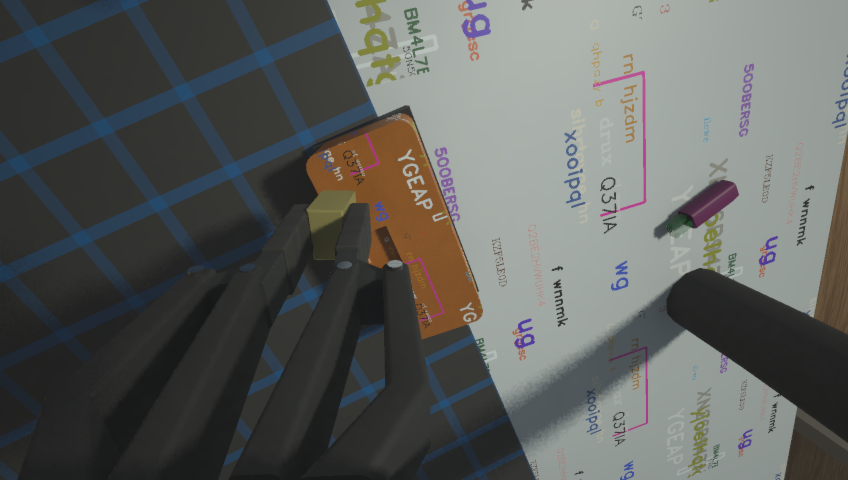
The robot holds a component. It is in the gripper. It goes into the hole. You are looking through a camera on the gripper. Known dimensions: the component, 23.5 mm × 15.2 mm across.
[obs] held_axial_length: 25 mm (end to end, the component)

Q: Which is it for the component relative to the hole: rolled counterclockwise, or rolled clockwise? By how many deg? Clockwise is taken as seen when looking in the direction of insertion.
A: Clockwise, 20 degrees
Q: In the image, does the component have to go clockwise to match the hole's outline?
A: No.
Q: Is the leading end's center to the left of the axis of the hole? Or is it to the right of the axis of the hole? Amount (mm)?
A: Left, 23.9 mm
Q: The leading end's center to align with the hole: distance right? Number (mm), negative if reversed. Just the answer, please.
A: 23.9
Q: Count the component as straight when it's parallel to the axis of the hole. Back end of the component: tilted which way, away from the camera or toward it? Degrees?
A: Away from the camera, 4°
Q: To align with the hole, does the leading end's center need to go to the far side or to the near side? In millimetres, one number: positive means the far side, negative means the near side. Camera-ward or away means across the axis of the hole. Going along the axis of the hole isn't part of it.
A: 24.9
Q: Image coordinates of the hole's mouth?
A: (380,251)
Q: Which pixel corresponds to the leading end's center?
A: (341,213)
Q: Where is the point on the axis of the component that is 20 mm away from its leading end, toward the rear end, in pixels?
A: (330,231)
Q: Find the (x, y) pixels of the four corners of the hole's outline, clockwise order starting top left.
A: (356,236), (386,225), (404,265), (375,275)
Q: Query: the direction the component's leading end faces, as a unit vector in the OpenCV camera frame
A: [0.06, -0.44, 0.89]
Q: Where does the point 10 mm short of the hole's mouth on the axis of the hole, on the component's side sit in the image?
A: (379,259)
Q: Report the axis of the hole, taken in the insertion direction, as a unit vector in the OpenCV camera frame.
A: [-0.03, -0.41, 0.91]
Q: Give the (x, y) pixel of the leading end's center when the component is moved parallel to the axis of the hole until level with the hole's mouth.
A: (348,198)
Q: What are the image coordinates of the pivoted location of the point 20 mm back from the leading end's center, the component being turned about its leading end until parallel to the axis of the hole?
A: (334,229)
